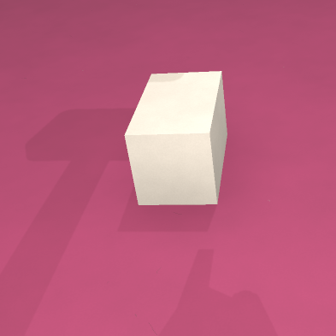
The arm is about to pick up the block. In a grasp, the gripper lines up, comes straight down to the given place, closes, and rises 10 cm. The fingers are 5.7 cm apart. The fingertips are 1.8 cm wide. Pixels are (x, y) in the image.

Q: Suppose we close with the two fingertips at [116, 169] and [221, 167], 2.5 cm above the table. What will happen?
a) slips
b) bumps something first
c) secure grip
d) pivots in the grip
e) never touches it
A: c
